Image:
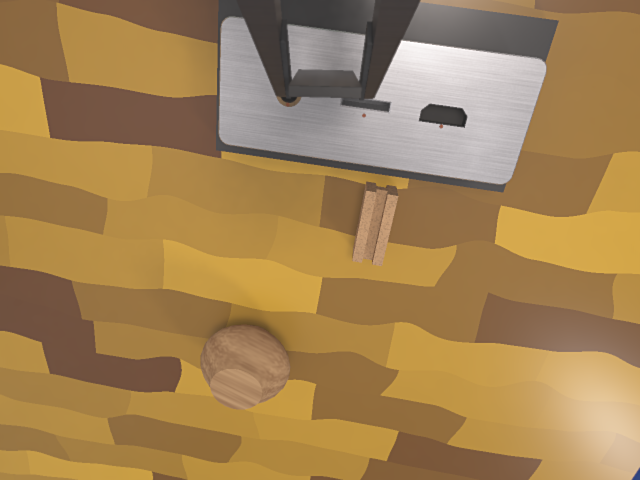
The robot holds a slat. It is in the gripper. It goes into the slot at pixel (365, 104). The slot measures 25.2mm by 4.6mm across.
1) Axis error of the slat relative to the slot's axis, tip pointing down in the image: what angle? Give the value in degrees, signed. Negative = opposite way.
-2
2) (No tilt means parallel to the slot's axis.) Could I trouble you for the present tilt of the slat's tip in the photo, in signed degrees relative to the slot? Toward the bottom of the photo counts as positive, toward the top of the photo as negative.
-2°
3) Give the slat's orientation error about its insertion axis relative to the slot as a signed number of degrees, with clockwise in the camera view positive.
-6°
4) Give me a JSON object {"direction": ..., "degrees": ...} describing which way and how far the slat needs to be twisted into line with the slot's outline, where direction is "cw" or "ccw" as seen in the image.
{"direction": "cw", "degrees": 6}
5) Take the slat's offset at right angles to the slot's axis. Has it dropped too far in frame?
No
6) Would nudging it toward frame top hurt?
Yes
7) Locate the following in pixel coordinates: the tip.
(325, 74)
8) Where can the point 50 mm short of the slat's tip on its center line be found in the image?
(325, 89)
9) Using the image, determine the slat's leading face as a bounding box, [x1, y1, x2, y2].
[298, 69, 352, 79]
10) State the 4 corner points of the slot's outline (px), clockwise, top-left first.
(342, 96), (390, 103), (389, 112), (341, 105)
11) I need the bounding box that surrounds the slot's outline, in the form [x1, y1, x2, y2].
[341, 96, 390, 112]
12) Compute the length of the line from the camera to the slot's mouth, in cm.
23.9 cm
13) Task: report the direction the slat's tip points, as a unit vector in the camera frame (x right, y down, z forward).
[0.02, -0.46, 0.89]
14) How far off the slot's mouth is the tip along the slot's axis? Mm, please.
Hard to tell from nearly end-on: about 17 to 42 mm. A look from the side would help.
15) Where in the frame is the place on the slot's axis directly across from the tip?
(365, 112)
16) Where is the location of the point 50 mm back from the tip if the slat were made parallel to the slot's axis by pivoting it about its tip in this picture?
(313, 83)
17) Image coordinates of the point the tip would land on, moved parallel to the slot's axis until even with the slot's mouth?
(330, 70)
